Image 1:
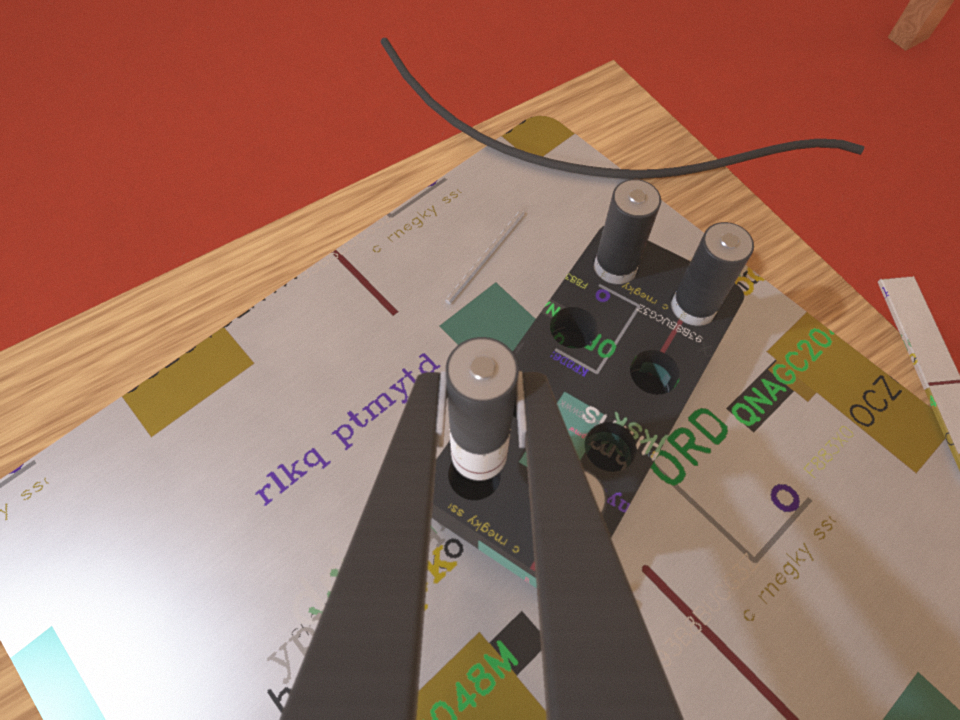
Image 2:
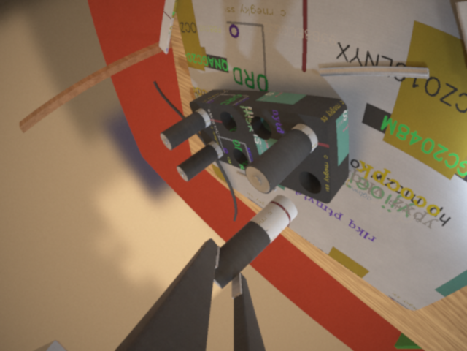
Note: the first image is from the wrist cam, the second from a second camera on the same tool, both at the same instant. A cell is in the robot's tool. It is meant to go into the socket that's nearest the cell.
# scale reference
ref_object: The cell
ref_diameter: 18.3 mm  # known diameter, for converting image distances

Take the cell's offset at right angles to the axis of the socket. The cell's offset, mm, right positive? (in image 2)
-1.3 mm
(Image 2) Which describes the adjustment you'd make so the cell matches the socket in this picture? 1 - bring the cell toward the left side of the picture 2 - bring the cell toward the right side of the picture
2
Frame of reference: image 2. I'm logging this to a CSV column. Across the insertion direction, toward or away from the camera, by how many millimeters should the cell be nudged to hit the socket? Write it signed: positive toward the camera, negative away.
-1.8
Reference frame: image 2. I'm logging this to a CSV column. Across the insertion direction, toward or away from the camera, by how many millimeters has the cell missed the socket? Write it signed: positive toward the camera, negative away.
1.8
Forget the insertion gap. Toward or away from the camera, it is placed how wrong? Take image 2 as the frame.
Too much toward the camera
